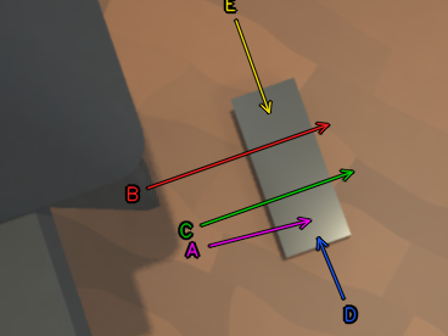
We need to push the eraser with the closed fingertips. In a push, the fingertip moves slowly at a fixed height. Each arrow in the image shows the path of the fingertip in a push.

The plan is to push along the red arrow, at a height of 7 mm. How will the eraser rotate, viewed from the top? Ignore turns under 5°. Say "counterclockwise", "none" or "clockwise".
clockwise
